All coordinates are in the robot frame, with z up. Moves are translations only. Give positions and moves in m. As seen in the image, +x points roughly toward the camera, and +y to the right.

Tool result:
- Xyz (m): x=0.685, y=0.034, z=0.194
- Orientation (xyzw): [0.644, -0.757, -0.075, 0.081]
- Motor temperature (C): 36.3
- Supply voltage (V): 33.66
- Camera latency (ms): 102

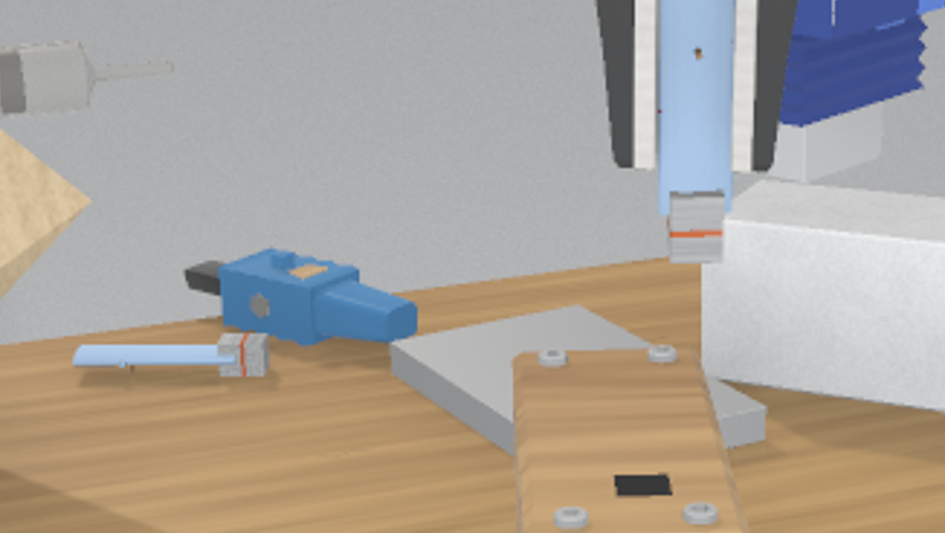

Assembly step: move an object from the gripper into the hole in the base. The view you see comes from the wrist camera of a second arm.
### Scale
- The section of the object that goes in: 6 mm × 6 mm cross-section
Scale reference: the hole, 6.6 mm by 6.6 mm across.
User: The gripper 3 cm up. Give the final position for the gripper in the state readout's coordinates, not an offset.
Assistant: x=0.685, y=0.034, z=0.224
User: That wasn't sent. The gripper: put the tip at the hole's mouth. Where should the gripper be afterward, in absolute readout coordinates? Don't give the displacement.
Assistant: x=0.687, y=0.028, z=0.166
